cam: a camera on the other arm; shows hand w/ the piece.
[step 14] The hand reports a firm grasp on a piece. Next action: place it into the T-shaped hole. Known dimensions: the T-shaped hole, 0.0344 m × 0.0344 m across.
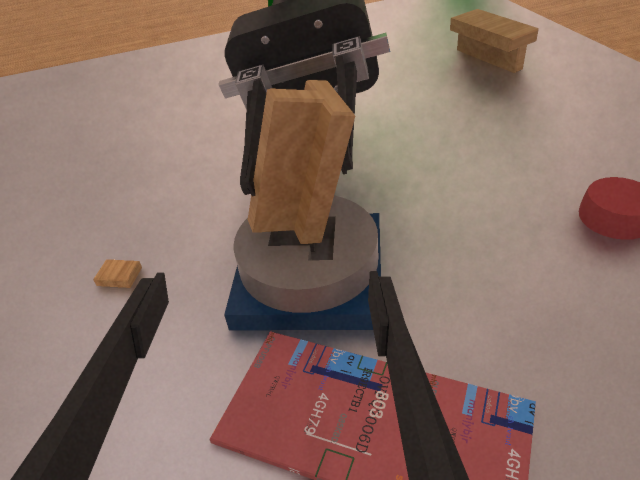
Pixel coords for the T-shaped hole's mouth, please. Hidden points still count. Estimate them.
(301, 237)
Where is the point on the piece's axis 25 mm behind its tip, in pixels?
(288, 186)
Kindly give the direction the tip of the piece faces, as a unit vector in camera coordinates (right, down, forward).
[-0.20, 0.76, 0.61]
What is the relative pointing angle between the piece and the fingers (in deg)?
85
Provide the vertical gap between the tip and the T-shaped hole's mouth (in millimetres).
6.7
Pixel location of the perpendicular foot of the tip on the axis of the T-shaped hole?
(300, 228)
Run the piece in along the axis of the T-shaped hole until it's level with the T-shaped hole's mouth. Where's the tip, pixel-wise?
(282, 235)
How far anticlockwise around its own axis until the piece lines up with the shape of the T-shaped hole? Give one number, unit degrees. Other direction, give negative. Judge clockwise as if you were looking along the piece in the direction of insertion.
-24
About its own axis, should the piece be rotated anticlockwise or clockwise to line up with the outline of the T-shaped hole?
clockwise
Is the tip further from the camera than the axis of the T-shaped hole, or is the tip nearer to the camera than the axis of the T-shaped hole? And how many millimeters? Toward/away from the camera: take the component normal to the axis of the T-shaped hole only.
4.2 mm further
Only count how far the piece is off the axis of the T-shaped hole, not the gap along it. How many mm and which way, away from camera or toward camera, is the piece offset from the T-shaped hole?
4.2 mm away from the camera.
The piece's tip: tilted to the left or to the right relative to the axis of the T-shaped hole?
left
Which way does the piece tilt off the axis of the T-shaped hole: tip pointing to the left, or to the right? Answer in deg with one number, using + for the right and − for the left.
-17
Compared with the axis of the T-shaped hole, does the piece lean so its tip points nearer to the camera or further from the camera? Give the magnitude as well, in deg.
0°
